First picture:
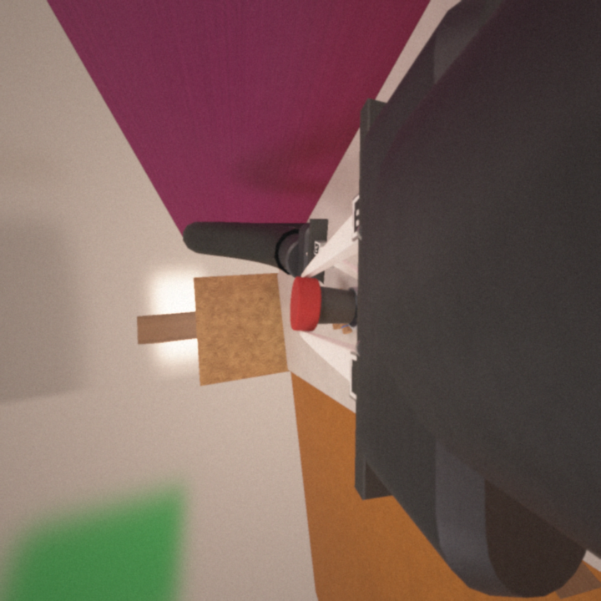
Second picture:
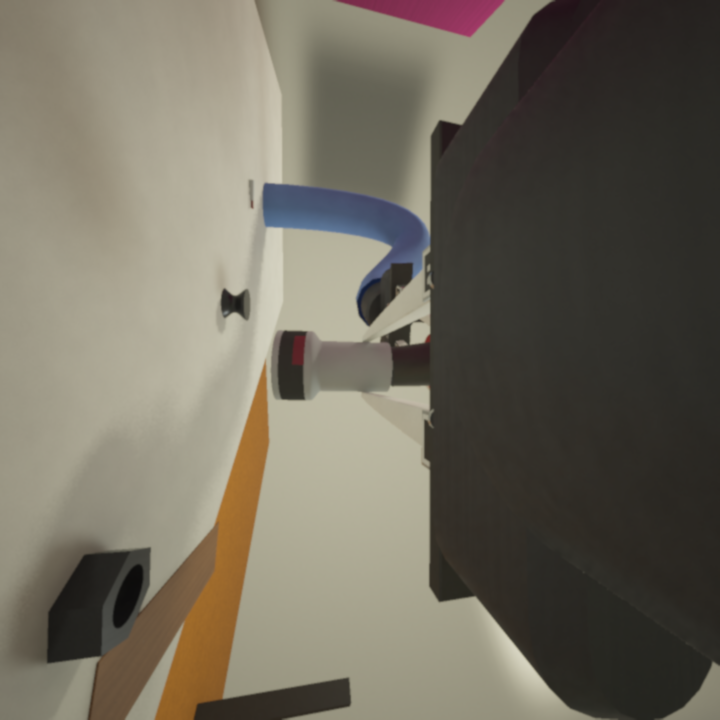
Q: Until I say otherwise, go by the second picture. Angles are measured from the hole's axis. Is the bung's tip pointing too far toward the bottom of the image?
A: Yes

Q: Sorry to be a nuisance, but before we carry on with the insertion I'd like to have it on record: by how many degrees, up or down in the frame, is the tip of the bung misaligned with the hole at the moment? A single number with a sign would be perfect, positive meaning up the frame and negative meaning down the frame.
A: -6°

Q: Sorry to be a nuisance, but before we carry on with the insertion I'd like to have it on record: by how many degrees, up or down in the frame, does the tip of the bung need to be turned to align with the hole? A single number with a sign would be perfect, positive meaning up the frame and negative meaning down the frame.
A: +6°

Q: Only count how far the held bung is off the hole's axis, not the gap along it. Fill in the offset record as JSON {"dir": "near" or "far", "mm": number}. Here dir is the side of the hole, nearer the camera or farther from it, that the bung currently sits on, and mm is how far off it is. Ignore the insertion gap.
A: {"dir": "near", "mm": 2}
